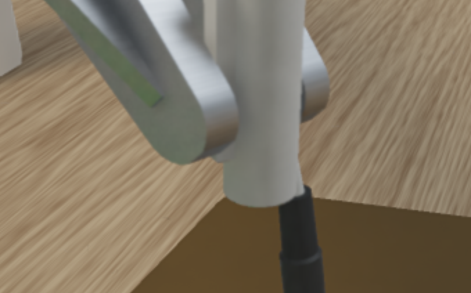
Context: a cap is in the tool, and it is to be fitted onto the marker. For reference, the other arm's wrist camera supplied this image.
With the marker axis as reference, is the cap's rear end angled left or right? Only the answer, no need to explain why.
right
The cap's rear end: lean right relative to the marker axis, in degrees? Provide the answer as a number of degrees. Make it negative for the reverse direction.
7
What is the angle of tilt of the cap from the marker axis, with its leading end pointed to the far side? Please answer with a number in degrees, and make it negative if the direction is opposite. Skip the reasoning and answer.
-1
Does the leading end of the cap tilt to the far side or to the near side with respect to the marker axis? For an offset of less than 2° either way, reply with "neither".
neither
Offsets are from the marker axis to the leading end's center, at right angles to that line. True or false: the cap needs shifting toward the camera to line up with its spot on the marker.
False
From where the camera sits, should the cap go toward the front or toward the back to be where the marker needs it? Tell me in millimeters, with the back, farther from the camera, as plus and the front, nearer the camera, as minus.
+15.8 mm
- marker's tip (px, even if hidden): (290, 150)
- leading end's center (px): (260, 191)
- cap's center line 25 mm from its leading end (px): (264, 16)
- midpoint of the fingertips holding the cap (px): (262, 134)
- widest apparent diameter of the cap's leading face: 73 px
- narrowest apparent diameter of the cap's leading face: 32 px
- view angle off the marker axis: 64°
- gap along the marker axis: 1.8 mm
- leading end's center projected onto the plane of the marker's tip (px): (261, 202)
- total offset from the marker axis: 16.5 mm
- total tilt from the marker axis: 7°
